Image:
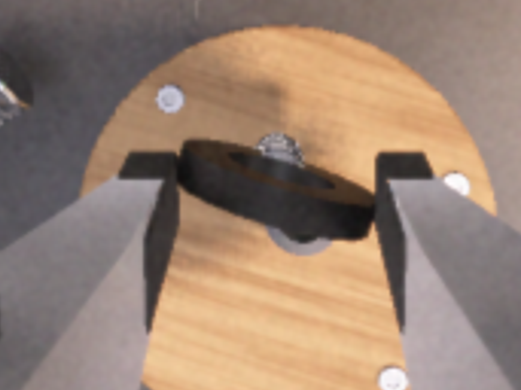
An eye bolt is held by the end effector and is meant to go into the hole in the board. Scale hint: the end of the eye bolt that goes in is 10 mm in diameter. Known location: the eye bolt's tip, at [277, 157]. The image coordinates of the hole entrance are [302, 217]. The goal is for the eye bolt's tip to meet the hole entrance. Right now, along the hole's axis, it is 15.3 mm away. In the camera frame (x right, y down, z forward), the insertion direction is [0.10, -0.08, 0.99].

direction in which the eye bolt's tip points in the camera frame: [0.00, -0.08, 1.00]
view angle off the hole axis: 13°
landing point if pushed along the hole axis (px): [285, 146]

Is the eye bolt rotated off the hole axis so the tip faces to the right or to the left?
left

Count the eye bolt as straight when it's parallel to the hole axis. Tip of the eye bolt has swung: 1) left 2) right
1

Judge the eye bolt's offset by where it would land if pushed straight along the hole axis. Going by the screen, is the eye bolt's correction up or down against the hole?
The correction is down on the screen.

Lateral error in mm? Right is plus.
-4 mm

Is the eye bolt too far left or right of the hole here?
left
